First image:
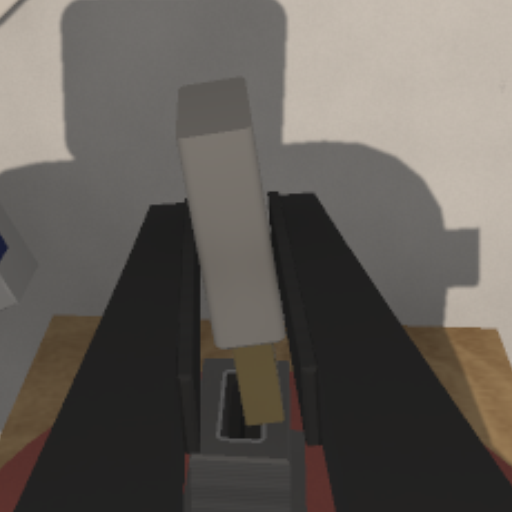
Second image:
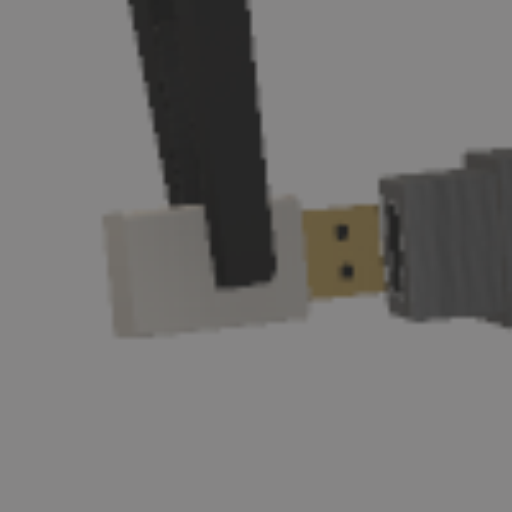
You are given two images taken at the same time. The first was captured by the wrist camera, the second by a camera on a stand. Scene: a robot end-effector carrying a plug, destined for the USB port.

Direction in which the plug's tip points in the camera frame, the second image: [0.90, -0.08, 0.42]
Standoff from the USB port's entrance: 2 mm
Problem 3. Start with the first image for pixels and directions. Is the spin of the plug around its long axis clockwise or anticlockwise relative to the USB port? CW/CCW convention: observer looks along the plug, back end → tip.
Anticlockwise
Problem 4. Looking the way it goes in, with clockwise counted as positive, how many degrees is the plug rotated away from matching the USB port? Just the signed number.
-5
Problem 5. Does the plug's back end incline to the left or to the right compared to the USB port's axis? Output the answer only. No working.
Left
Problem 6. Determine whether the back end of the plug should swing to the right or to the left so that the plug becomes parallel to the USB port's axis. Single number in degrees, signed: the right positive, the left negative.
+7
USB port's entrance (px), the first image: (243, 404)
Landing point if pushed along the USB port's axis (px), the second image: (390, 246)
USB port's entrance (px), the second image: (395, 249)
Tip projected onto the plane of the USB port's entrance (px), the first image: (262, 405)
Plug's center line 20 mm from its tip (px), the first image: (237, 246)
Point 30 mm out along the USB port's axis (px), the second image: (181, 271)
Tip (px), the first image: (262, 391)
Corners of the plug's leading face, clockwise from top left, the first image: (241, 363), (276, 359), (285, 422), (246, 427)
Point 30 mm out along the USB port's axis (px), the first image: (238, 180)
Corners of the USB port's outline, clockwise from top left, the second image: (387, 202), (397, 205), (404, 296), (393, 292)
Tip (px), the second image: (375, 248)
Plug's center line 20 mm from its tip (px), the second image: (240, 263)
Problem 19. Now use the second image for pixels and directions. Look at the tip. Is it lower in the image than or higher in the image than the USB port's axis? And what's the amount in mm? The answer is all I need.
0 mm
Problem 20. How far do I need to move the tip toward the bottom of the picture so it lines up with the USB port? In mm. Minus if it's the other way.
0
